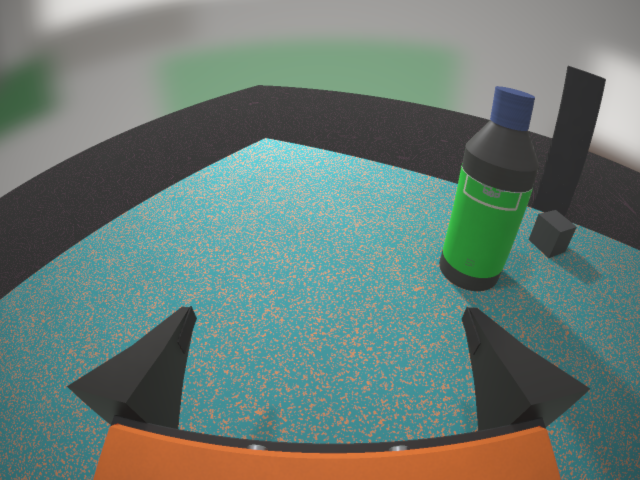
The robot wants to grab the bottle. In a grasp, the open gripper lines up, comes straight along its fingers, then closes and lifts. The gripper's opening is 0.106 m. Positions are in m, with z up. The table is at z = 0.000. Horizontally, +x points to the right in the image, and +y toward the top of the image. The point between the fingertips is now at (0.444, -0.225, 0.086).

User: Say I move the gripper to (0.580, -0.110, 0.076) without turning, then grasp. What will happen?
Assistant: It's held firmly, and lifts cleanly.

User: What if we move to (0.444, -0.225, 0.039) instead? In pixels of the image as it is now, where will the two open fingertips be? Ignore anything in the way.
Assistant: (222, 372) and (435, 373)

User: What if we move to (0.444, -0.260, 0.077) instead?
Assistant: (179, 401) and (481, 402)

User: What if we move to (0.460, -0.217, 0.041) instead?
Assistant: (254, 359) and (461, 355)

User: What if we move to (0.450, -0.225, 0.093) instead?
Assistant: (202, 301) and (481, 300)

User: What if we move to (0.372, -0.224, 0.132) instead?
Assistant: (21, 219) and (262, 210)

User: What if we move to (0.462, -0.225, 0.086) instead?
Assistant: (236, 313) and (500, 309)

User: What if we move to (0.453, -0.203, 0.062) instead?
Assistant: (237, 309) and (453, 308)

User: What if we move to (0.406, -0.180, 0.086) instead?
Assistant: (153, 243) and (358, 244)
